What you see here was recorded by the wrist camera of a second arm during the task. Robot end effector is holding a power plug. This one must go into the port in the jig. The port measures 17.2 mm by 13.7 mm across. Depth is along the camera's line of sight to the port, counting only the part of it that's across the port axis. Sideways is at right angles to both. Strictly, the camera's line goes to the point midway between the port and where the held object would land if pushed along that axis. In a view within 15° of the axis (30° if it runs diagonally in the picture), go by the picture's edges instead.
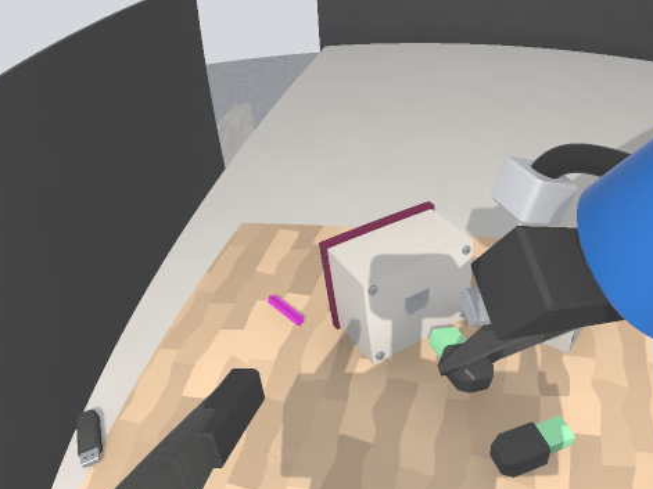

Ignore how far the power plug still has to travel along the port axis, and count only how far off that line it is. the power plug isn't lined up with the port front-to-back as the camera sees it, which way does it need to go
forward, toward the camera
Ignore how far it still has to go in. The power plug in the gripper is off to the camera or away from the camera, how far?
Away from the camera, 11.0 mm.
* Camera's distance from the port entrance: 33.8 cm
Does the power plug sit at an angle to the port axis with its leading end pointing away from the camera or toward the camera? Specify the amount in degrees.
Away, 2°
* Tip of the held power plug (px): [440, 336]
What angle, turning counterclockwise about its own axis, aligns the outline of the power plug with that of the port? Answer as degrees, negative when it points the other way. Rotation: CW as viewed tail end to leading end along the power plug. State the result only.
19
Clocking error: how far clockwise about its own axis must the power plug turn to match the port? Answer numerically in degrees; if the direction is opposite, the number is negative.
-19
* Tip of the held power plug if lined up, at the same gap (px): [439, 322]
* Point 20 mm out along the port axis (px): [435, 319]
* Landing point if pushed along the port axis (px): [419, 315]
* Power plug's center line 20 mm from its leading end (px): [457, 356]
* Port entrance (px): [417, 302]
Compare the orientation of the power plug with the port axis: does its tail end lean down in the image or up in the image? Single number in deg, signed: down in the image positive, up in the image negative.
5
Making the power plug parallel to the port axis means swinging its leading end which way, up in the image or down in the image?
Down
